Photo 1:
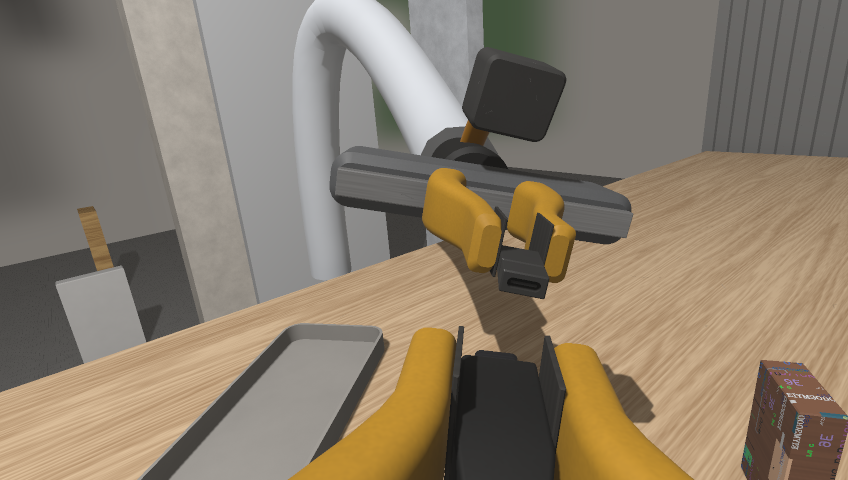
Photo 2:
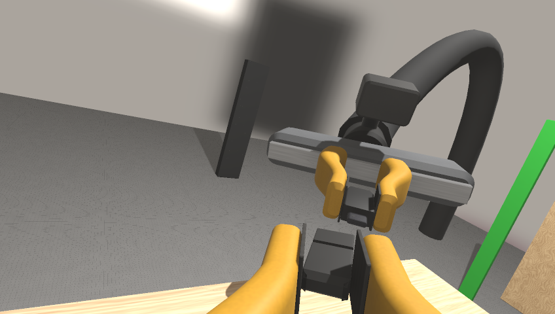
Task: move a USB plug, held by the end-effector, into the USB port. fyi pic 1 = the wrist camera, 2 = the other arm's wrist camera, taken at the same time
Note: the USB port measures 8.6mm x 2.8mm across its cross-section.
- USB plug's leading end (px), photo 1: (495, 356)
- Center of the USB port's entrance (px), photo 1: (524, 284)
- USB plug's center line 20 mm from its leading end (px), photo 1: (499, 423)
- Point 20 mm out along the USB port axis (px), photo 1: (532, 319)
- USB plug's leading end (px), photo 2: (356, 223)
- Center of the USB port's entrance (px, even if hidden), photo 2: (334, 239)
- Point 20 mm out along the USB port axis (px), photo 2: (340, 214)
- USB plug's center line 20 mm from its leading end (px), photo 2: (358, 204)
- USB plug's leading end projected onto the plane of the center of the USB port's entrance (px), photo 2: (353, 260)
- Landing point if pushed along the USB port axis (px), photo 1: (493, 301)
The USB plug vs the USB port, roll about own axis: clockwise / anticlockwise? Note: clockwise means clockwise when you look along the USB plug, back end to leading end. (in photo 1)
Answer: Anticlockwise
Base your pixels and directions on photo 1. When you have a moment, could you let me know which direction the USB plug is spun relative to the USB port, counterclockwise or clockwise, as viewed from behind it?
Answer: Counterclockwise
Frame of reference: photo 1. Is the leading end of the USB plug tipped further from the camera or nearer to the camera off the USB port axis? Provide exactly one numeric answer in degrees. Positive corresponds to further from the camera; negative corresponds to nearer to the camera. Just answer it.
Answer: 0
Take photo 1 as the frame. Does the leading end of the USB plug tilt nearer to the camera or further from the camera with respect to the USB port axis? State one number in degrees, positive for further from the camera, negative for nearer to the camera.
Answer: 0
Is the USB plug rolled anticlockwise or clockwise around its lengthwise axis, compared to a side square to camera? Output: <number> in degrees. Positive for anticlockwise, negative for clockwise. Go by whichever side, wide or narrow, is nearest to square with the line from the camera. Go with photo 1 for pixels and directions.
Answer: -8
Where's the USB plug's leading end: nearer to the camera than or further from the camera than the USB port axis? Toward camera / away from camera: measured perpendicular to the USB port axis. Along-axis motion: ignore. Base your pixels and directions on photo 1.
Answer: Further
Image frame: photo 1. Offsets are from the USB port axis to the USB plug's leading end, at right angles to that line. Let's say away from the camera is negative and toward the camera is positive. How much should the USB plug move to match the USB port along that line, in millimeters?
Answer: +3.4 mm
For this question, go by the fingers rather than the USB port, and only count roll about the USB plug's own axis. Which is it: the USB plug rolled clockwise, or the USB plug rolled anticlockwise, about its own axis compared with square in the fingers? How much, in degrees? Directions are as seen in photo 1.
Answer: 0 deg
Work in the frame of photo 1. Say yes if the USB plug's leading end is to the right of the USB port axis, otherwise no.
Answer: No
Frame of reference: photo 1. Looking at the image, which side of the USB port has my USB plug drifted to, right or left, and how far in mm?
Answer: Left, 8.3 mm
